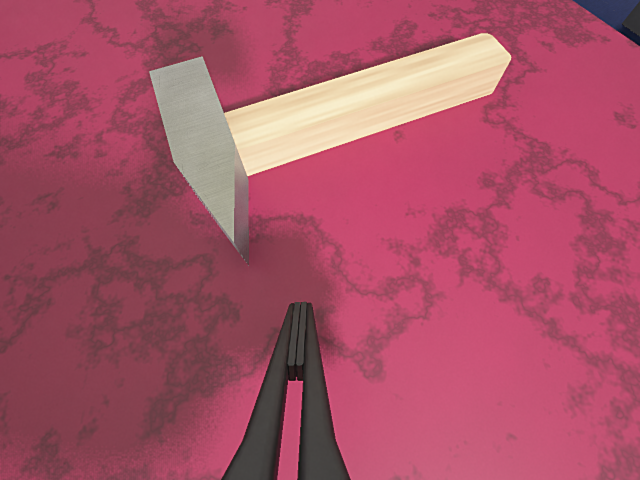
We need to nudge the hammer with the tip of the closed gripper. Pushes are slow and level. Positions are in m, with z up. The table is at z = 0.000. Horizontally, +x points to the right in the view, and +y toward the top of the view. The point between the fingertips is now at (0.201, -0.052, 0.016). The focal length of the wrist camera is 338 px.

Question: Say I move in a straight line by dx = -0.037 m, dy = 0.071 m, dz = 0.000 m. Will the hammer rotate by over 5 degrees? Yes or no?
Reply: Yes
